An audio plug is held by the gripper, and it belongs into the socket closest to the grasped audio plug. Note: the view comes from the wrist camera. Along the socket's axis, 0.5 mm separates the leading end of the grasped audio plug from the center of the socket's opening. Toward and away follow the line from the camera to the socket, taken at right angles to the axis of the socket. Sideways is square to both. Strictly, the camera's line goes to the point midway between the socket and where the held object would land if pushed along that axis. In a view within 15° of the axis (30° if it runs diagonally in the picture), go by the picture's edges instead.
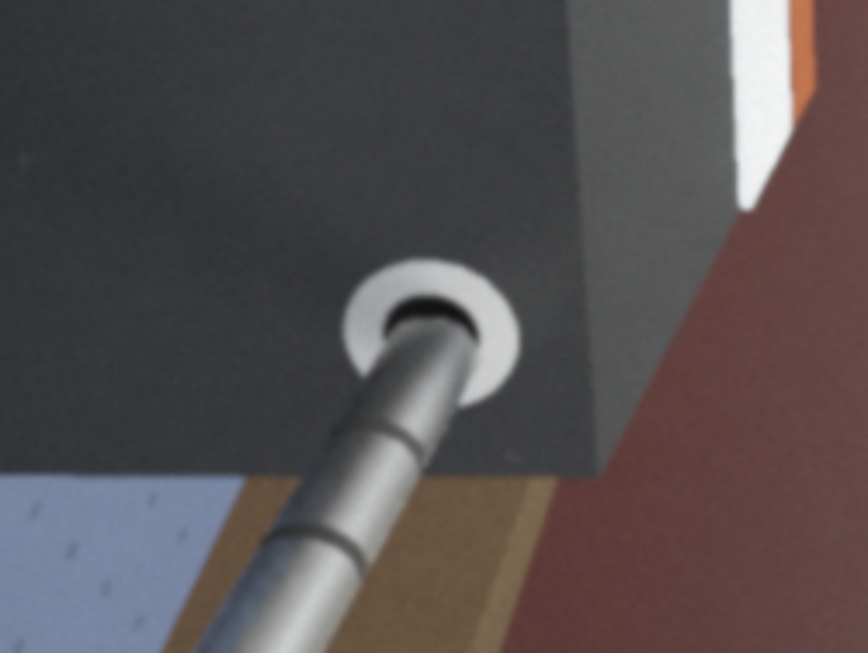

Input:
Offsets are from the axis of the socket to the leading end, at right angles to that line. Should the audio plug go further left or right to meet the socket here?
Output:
left
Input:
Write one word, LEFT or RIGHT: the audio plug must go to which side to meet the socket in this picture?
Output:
LEFT
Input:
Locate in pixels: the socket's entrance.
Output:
(431, 335)
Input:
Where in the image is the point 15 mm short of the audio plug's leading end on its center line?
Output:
(326, 536)
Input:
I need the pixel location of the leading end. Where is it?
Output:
(439, 342)
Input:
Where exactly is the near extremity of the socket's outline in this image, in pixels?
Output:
(457, 300)
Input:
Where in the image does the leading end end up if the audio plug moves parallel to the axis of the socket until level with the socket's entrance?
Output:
(443, 337)
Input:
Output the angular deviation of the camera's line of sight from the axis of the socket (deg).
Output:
42.9°
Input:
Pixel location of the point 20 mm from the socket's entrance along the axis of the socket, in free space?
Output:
(264, 558)
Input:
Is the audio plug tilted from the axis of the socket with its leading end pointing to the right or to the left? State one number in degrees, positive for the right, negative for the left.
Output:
-5.6
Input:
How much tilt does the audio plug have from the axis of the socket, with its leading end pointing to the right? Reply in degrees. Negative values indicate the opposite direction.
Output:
-5.6
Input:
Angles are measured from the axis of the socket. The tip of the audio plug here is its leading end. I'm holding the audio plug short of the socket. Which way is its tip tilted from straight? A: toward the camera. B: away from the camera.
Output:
A
